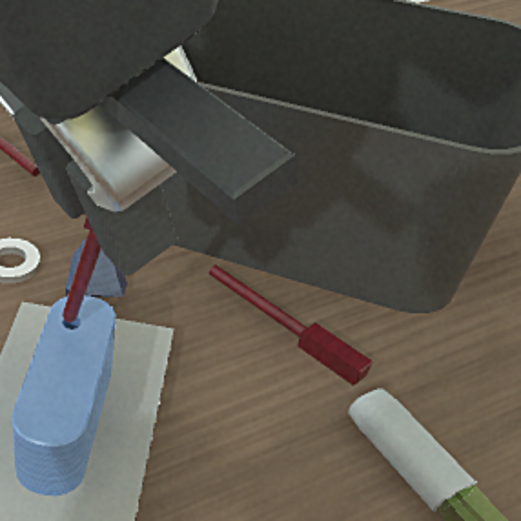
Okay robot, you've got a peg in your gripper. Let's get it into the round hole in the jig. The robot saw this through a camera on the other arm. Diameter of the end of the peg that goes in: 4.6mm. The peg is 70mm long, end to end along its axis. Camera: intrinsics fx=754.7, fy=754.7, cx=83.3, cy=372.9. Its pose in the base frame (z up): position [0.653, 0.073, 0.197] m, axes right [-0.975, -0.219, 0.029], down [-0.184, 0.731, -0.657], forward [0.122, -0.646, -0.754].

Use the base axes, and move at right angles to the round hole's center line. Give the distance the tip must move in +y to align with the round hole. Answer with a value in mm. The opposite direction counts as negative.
-2.1
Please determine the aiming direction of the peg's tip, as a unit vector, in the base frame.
[0.21, -0.20, -0.96]
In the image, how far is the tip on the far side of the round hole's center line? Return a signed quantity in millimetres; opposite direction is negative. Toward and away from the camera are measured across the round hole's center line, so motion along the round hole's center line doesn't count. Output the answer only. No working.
-2.0
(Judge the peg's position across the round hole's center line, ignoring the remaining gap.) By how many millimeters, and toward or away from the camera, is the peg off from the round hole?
2.0 mm toward the camera.
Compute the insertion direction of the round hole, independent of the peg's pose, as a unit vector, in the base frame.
[0.00, 0.00, -1.00]
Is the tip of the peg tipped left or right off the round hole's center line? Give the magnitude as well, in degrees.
9 degrees left
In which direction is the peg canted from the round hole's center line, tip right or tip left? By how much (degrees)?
9 degrees left
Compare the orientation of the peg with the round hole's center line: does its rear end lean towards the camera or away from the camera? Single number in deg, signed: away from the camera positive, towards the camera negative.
-14
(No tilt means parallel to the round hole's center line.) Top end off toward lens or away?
toward
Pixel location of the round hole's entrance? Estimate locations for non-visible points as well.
(71, 322)
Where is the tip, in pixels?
(69, 315)
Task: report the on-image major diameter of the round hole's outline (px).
19
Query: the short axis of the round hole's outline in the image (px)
13
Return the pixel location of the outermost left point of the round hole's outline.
(62, 322)
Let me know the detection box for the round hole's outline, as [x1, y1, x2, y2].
[62, 315, 81, 329]
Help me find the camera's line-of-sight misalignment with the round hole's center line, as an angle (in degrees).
45
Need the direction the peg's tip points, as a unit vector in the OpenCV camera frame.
[-0.19, 0.44, 0.88]
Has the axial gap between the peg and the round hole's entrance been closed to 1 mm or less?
No
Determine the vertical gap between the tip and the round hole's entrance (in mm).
5.0
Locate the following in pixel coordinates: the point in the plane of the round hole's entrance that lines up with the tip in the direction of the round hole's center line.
(69, 327)
